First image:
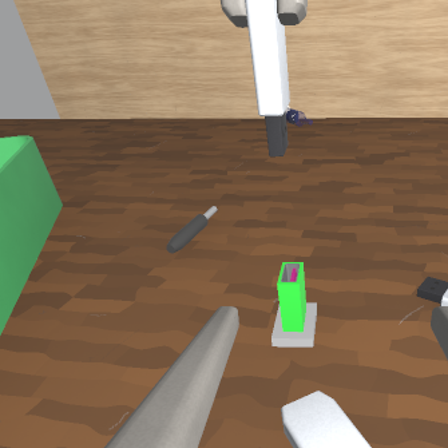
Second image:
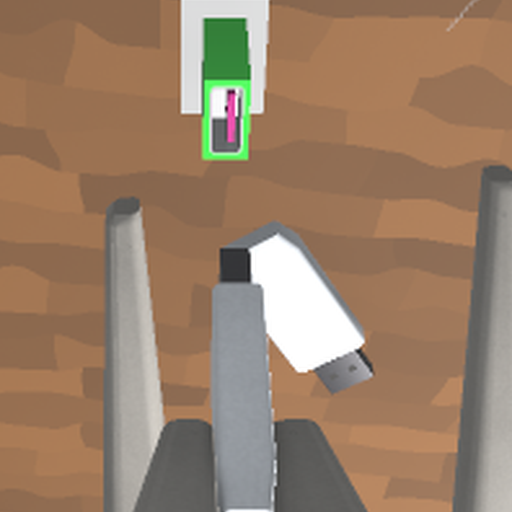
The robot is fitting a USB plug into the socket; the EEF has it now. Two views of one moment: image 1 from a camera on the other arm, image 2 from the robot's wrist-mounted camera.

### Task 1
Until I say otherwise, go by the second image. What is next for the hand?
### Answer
It's lined up and straight, so push it straight in.
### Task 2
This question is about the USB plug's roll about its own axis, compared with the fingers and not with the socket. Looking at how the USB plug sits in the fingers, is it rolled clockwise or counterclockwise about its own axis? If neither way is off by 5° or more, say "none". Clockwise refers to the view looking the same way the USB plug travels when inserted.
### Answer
none
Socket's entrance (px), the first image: [290, 272]
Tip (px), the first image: [279, 151]
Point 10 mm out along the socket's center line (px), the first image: [288, 249]
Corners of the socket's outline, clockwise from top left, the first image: [285, 264], [299, 264], [295, 281], [281, 281]
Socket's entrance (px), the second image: [226, 121]
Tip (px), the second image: [233, 279]
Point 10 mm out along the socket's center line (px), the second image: [227, 151]
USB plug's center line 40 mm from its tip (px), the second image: [242, 475]
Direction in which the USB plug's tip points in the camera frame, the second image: [0.00, -0.74, 0.67]
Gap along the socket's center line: 45.1 mm
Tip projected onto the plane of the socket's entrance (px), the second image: [226, 121]
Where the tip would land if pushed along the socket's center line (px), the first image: [290, 272]
